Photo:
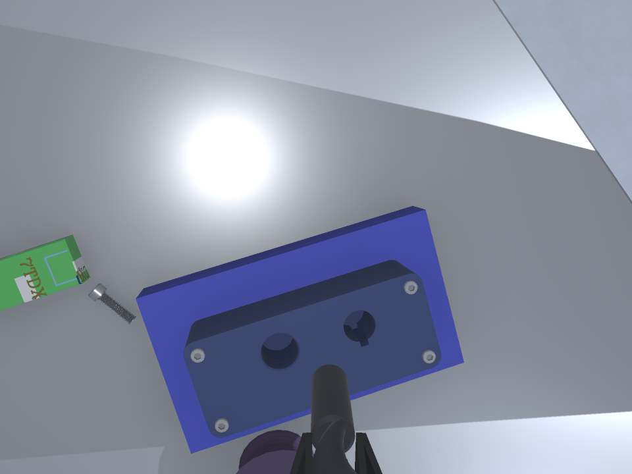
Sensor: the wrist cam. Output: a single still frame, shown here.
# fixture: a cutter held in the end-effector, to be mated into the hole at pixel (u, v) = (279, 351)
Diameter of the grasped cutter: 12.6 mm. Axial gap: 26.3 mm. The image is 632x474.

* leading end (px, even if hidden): (329, 380)
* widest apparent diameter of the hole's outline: 37 px
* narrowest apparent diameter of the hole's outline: 35 px
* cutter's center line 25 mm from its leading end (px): (331, 412)
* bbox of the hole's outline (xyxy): [261, 333, 298, 369]
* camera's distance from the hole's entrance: 22.4 cm
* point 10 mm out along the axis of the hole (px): (281, 361)
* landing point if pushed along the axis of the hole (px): (319, 354)

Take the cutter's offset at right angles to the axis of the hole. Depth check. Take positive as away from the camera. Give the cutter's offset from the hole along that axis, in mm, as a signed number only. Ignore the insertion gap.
+5.7

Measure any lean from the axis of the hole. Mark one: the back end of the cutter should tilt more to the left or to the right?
right

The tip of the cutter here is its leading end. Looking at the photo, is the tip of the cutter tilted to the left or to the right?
To the right.
